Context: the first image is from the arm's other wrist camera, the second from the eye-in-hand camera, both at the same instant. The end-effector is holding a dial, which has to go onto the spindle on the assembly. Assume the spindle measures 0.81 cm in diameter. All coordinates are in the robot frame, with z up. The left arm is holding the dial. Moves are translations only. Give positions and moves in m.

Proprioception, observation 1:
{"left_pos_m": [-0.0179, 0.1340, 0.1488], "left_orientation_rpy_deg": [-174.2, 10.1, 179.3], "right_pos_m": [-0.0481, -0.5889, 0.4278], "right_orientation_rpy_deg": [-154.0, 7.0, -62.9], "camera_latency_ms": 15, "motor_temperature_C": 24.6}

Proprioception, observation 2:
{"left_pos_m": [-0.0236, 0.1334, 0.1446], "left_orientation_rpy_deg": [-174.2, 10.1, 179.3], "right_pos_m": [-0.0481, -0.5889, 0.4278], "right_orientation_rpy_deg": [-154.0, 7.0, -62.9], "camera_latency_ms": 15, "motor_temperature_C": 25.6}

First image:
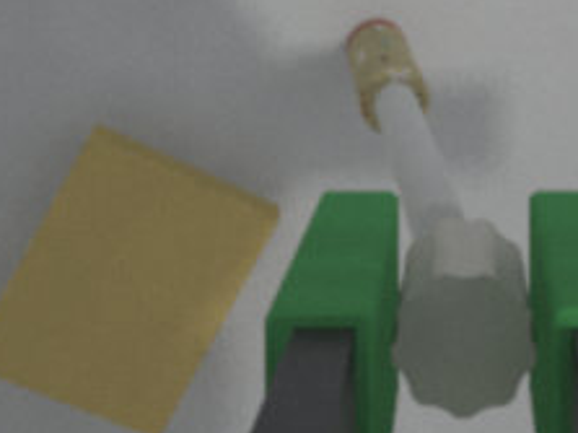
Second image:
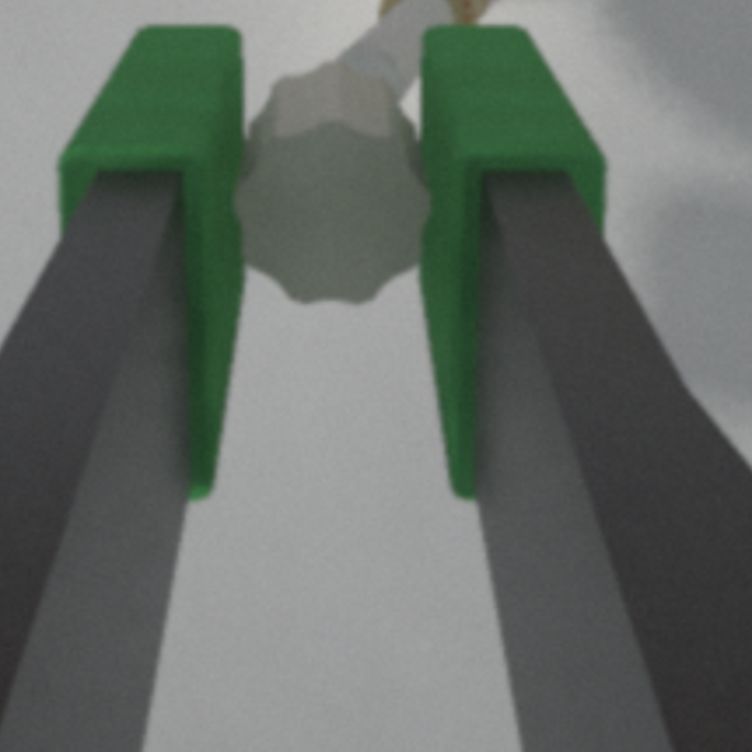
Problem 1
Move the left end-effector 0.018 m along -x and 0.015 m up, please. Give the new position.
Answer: [-0.0416, 0.1334, 0.1596]

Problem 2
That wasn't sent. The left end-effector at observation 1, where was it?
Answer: [-0.0179, 0.1340, 0.1488]
